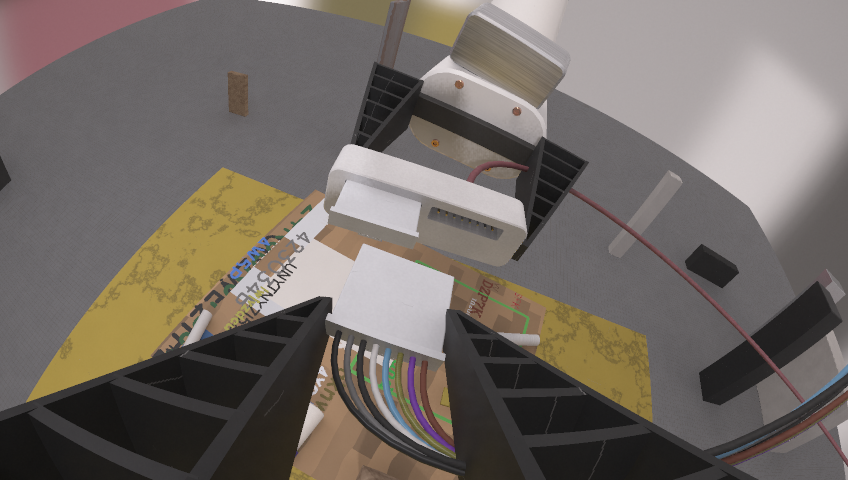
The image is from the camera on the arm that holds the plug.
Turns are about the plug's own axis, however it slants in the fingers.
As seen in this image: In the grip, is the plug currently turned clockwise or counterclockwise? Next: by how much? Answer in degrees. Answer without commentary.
clockwise, 11.3 degrees
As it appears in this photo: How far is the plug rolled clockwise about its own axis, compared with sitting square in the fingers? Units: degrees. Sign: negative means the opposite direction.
11.3
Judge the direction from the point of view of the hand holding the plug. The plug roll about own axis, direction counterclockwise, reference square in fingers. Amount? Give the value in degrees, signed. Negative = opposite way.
-11.3
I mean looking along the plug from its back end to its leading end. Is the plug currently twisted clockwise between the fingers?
yes
